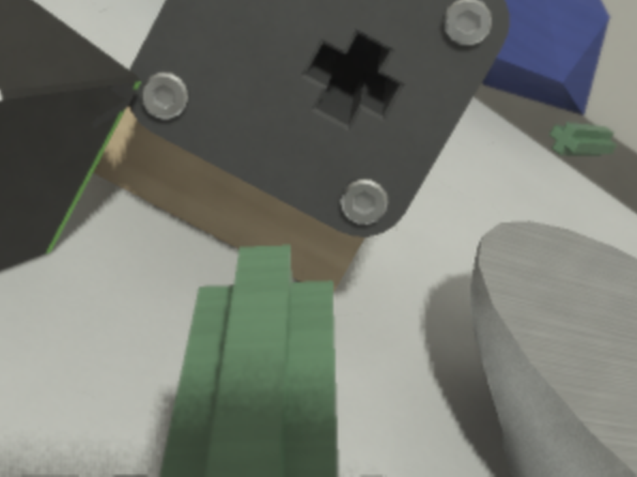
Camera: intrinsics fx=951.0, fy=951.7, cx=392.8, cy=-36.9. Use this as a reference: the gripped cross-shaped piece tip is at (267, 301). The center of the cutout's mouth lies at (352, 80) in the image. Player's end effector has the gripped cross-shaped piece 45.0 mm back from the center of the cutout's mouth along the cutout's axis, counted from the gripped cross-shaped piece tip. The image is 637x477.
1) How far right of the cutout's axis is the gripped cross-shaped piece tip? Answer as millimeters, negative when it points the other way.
-2.8
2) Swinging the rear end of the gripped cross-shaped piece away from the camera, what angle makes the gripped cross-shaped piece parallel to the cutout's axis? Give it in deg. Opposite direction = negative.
-4.2
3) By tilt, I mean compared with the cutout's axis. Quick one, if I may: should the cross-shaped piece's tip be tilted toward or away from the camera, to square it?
Away
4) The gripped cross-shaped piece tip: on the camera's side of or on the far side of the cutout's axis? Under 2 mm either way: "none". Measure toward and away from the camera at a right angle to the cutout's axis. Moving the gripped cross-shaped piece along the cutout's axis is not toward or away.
Far side
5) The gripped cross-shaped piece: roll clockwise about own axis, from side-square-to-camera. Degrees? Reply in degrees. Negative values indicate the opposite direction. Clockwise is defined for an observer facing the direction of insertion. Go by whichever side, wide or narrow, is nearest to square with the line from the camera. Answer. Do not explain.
-5.9
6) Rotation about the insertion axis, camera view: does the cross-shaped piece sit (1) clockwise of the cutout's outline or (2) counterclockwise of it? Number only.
2
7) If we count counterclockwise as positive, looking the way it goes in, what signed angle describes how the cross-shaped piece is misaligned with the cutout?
29.0°
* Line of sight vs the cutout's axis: 15.3°
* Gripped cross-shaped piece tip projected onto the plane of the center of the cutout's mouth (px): (318, 124)
